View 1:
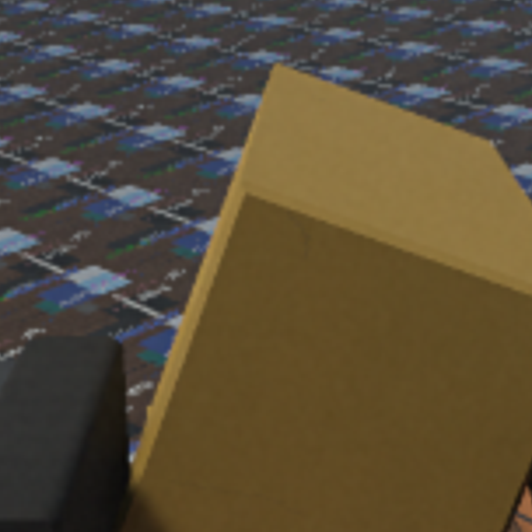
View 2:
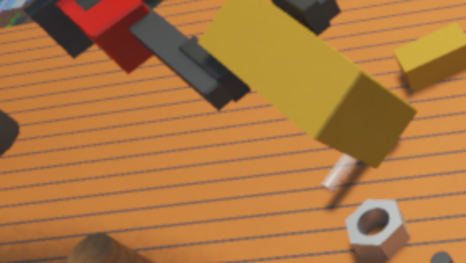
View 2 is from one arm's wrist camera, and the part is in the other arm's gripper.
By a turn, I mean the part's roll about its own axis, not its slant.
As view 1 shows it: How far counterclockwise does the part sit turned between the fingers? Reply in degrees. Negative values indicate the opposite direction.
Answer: -21.0

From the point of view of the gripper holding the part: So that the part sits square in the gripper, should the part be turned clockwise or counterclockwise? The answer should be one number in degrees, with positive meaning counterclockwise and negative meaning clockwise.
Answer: +21.0

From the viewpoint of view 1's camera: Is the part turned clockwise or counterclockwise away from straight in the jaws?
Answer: Clockwise

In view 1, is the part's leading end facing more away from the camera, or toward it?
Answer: Away

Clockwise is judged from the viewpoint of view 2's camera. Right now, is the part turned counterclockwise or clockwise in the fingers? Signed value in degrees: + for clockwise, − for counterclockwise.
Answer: -21.0
